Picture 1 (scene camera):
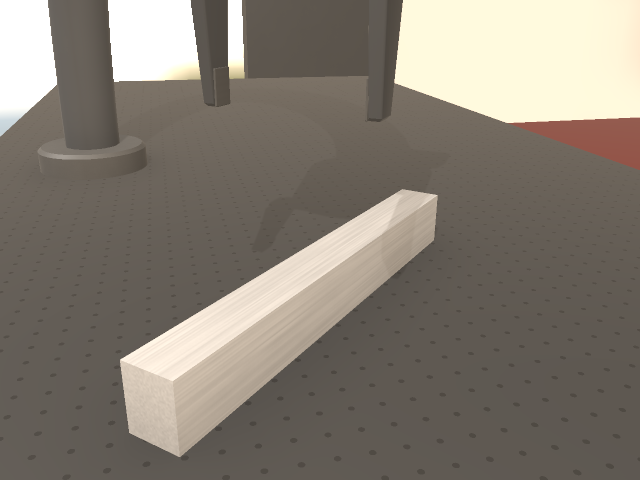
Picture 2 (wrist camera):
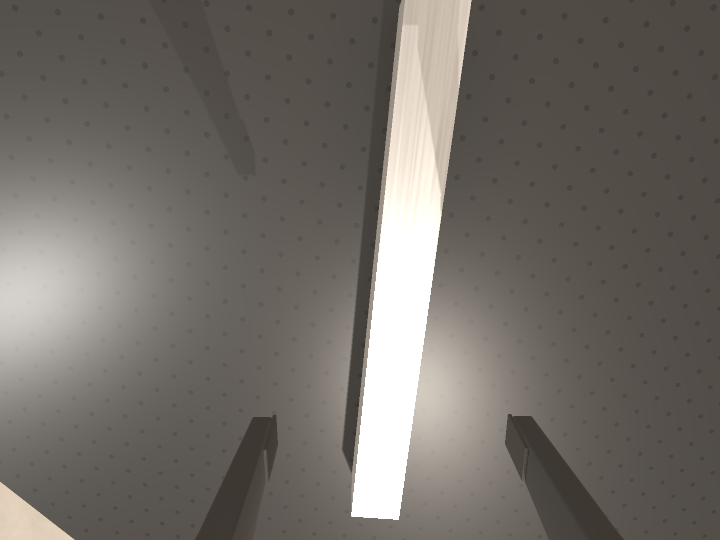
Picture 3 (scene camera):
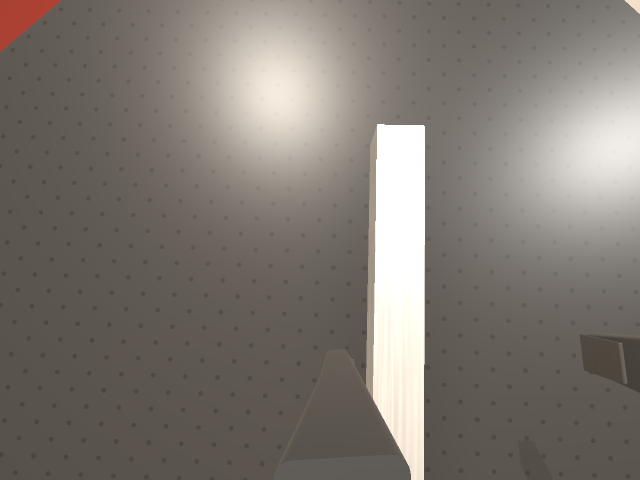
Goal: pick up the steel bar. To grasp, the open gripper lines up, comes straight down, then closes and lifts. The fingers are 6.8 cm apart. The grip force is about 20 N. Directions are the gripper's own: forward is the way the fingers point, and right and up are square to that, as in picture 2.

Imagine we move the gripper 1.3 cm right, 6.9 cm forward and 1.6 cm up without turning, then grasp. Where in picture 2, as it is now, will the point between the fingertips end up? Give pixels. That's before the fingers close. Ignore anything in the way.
(412, 297)

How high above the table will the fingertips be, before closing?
2.8 cm

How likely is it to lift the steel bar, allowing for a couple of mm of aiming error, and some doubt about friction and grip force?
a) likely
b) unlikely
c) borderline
c

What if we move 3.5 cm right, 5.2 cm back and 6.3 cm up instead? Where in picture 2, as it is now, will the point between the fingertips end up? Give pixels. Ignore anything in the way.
(647, 284)

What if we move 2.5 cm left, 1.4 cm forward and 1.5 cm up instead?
(311, 363)
